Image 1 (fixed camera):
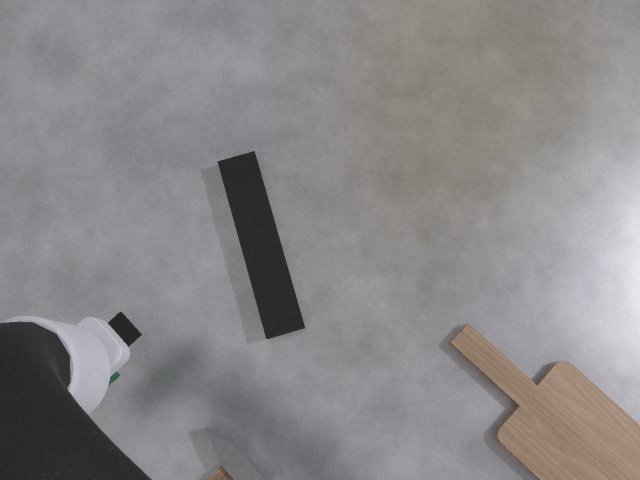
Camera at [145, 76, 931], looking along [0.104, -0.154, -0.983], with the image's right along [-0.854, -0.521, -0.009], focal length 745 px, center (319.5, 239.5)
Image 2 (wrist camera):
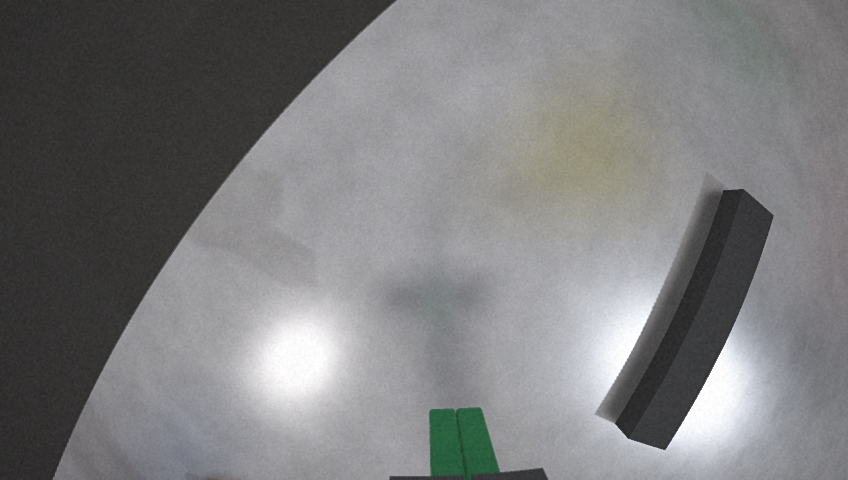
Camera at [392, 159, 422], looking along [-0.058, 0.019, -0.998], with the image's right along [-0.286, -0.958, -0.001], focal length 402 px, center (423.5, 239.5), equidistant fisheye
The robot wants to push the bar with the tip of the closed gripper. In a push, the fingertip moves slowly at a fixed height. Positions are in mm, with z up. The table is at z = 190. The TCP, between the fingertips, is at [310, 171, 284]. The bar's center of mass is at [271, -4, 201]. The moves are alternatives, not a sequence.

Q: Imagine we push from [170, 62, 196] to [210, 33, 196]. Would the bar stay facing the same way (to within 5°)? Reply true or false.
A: true

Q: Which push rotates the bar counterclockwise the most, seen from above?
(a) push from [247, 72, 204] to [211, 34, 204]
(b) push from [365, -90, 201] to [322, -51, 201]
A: (a)

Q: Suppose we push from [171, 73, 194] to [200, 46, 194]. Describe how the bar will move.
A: It slides along with almost no turn.

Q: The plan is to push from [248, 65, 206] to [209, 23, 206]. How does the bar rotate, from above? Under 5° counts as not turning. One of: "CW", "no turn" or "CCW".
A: CCW

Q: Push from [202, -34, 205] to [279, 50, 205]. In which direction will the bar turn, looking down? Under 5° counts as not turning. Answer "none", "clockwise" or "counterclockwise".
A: clockwise
